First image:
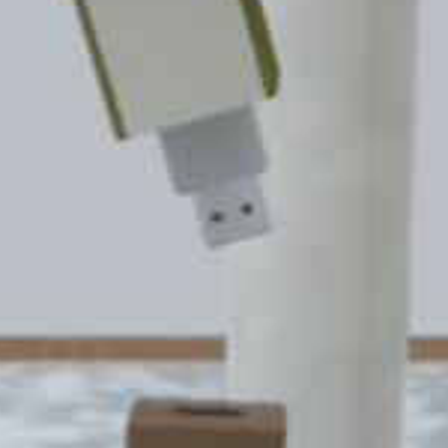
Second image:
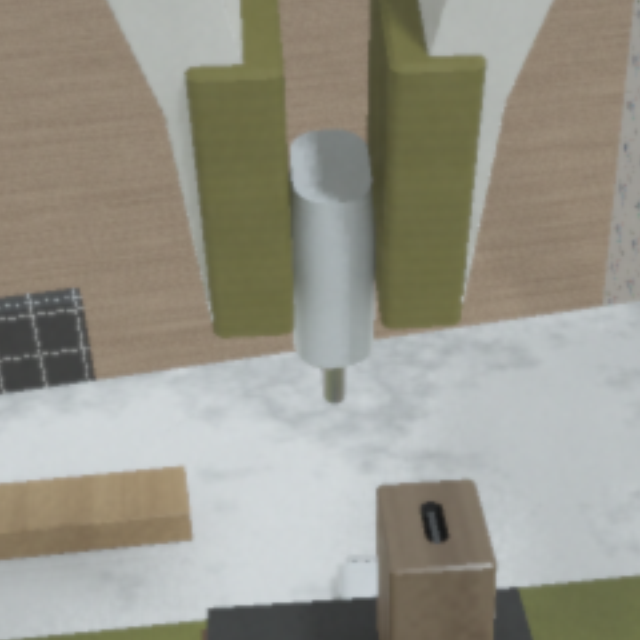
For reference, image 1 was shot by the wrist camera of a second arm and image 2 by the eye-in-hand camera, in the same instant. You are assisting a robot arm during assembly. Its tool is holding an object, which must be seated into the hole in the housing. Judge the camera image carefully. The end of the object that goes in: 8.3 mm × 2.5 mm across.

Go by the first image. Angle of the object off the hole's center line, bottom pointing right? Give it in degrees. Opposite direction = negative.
+18
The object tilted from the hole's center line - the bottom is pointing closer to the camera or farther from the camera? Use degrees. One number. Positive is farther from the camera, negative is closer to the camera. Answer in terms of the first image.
0
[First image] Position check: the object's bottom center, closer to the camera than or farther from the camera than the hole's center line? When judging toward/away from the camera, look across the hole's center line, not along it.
farther
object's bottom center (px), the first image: (239, 238)
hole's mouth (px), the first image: (208, 412)
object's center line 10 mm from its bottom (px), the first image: (216, 155)
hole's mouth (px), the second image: (434, 522)
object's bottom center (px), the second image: (332, 376)
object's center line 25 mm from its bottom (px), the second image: (330, 190)
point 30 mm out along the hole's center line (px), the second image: (438, 281)
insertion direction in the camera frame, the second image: [0.02, 0.76, 0.66]
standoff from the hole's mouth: 18.3 mm
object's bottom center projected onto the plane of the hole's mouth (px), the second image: (337, 515)
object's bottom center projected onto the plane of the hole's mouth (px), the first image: (234, 390)
